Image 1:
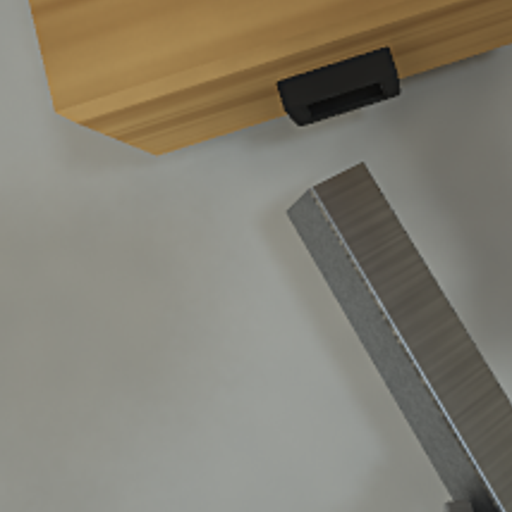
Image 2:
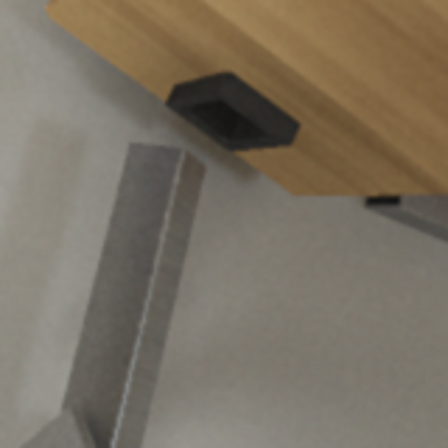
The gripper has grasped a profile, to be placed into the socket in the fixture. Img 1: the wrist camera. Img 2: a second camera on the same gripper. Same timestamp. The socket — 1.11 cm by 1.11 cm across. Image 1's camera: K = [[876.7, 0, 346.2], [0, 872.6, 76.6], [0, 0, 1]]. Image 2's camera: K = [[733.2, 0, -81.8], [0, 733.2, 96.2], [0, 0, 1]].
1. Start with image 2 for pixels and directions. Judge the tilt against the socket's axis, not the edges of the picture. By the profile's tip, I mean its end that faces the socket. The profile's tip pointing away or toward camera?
toward
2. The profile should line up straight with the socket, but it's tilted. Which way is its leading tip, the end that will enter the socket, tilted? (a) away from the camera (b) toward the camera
b
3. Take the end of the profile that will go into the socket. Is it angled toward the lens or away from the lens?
Toward the lens
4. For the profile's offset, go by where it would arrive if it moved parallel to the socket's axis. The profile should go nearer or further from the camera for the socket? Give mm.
Further, 2.9 mm.
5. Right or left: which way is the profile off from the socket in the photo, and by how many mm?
Left, 5.9 mm
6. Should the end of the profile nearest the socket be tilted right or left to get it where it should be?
right
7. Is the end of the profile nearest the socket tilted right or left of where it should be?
left
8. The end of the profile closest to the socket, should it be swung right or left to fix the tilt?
It should be swung right.
